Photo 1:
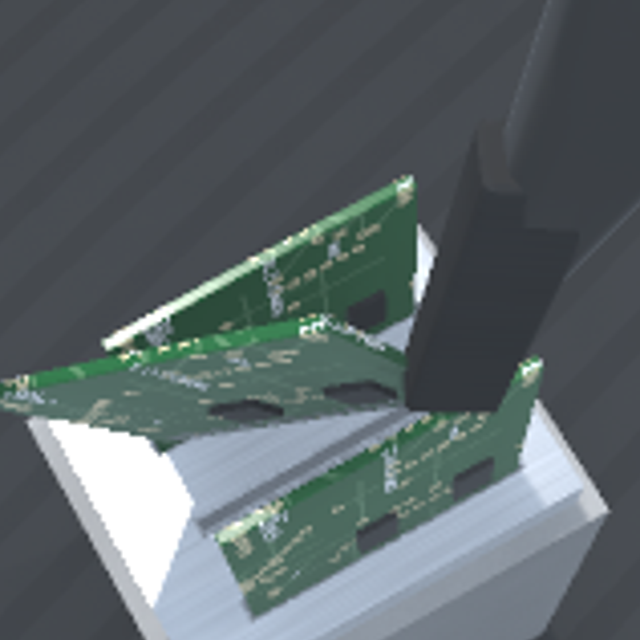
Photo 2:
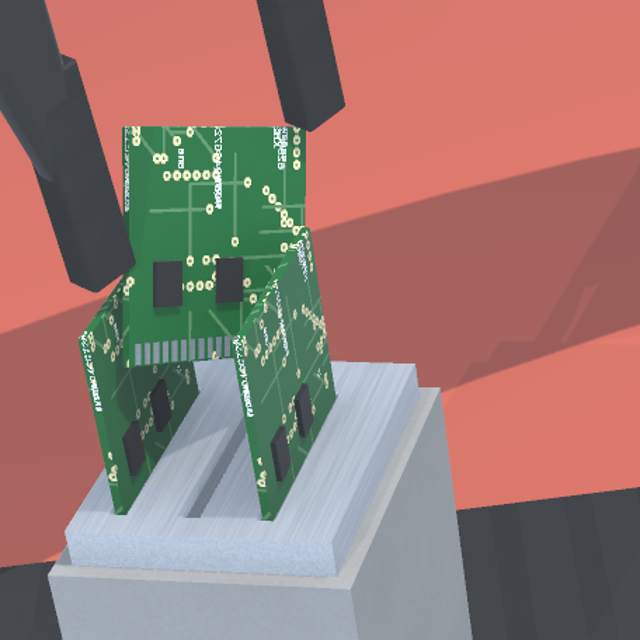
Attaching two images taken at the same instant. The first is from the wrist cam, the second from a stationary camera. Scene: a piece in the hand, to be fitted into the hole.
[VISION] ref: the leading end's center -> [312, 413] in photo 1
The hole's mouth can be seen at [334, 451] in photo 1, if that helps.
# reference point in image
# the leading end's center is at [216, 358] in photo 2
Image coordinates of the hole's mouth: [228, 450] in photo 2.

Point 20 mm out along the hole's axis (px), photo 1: [326, 397]
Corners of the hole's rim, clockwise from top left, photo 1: [196, 520], [461, 372], [470, 386], [204, 534]
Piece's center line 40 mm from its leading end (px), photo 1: [133, 361]
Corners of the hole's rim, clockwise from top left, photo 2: [256, 389], [269, 390], [198, 516], [185, 516]
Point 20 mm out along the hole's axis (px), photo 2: [211, 354]
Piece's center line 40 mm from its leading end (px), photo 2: [217, 129]
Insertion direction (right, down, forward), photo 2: [0.06, 0.85, 0.52]
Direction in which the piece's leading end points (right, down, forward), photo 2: [-0.03, 0.99, 0.13]
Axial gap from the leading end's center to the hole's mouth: 17.7 mm
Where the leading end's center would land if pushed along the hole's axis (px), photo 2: [232, 443]
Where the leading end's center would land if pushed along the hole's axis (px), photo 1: [320, 460]
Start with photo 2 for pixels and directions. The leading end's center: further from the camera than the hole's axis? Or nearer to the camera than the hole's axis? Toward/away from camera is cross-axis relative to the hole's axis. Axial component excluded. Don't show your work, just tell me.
Further
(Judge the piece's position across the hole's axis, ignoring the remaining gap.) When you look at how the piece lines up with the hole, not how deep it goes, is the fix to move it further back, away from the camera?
No
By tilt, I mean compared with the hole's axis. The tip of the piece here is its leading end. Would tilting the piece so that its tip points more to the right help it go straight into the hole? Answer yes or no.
yes
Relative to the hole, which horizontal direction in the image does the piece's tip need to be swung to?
Right
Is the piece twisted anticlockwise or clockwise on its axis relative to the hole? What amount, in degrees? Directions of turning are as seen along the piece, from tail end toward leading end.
Clockwise, 28 degrees
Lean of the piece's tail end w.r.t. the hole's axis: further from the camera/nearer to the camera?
Further
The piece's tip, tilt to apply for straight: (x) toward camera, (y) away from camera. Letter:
y
